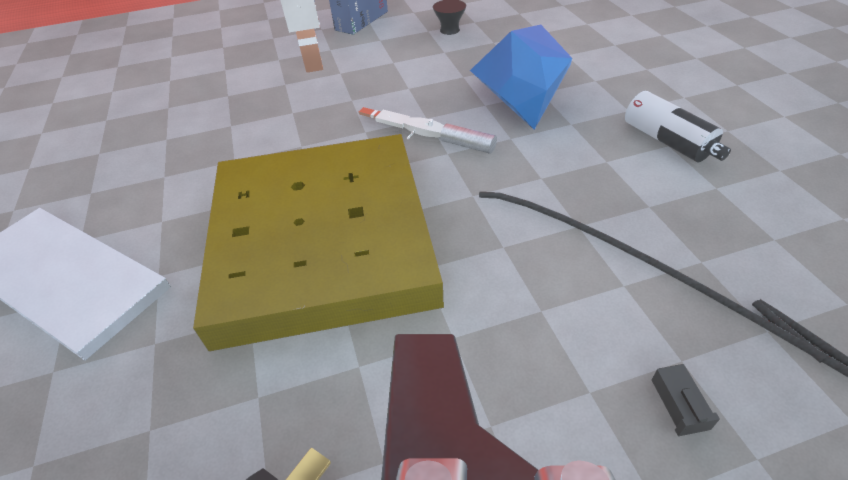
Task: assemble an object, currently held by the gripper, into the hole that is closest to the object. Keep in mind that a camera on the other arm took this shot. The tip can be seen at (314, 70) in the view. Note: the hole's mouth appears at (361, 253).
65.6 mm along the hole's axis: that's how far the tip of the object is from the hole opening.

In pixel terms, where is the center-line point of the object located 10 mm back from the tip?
(305, 32)

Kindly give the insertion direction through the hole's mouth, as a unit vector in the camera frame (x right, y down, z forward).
[0.05, 0.69, 0.73]

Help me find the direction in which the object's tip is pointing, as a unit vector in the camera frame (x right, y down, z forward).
[0.08, 0.70, 0.71]

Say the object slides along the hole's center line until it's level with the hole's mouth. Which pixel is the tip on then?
(352, 240)

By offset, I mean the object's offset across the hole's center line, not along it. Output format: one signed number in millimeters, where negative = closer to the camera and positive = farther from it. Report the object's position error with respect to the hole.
7.2

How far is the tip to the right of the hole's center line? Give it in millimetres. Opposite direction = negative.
-2.2

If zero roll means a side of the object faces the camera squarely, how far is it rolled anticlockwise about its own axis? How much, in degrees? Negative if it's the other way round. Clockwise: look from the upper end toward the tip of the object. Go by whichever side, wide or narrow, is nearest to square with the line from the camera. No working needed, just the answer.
-4

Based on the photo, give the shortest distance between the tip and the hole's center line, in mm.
7.6
